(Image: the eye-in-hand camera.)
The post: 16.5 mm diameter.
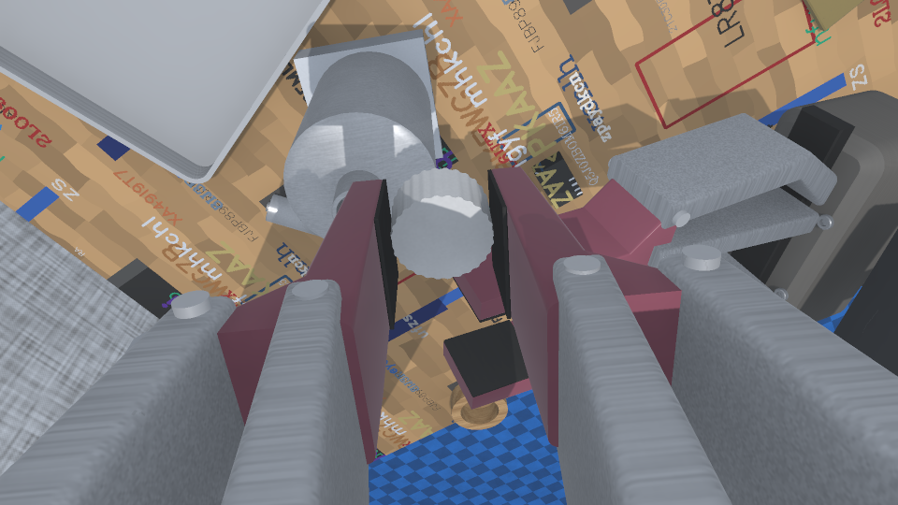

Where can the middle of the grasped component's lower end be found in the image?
(440, 210)
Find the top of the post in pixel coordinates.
(357, 213)
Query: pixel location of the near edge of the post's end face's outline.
(357, 190)
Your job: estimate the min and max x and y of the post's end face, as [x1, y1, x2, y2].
[331, 190, 383, 234]
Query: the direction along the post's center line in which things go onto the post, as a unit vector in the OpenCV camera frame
[-0.05, -0.57, 0.82]
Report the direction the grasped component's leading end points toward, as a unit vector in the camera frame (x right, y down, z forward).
[-0.05, -0.61, 0.79]
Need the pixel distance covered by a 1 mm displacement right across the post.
3.2
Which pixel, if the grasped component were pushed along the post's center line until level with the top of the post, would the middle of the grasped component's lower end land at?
(434, 141)
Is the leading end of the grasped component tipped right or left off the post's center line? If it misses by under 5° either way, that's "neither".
neither
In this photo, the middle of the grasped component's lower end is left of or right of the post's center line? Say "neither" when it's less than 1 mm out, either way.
Right
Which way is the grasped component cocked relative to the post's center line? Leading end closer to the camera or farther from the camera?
Closer
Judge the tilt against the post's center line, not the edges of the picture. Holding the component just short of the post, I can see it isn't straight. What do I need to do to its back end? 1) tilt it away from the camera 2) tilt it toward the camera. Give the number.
2
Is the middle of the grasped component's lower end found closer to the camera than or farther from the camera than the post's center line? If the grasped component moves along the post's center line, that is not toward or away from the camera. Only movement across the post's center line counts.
Closer
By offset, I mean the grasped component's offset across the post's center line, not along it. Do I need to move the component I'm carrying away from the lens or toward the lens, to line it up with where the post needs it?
I need to move it away from the lens.
